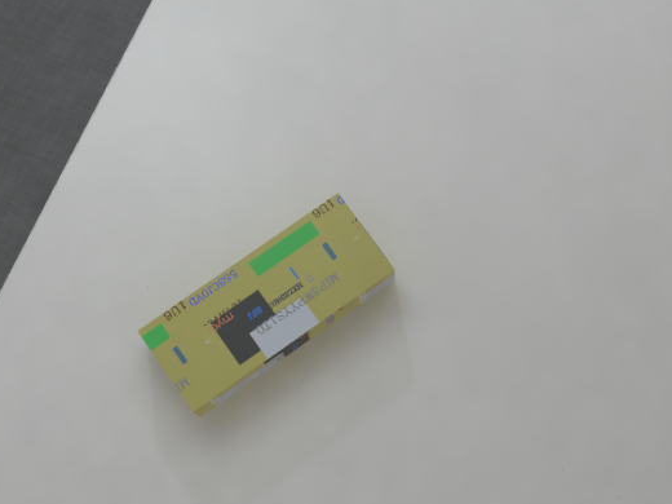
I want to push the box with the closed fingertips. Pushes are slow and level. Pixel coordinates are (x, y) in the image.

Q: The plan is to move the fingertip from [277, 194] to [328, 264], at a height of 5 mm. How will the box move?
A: It slides, and turns clockwise by about 25° (seen from above).
